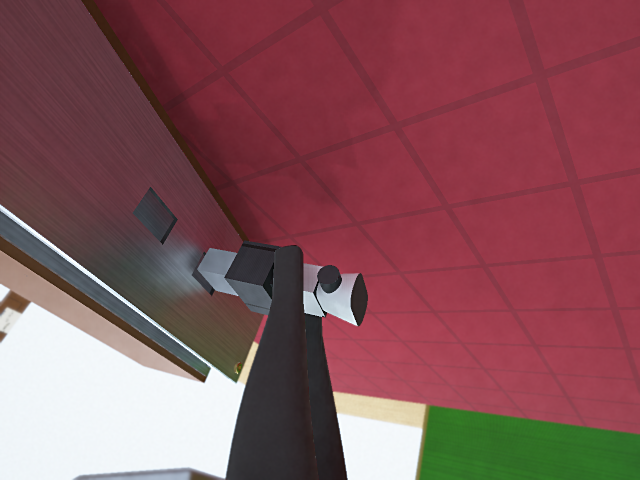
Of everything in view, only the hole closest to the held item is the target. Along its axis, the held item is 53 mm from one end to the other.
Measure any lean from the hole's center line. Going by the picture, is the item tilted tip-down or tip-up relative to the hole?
tip-up
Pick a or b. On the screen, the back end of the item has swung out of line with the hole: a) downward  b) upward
a
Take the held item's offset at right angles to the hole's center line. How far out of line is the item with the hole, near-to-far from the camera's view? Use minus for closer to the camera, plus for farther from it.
-1 mm
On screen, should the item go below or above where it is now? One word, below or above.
below
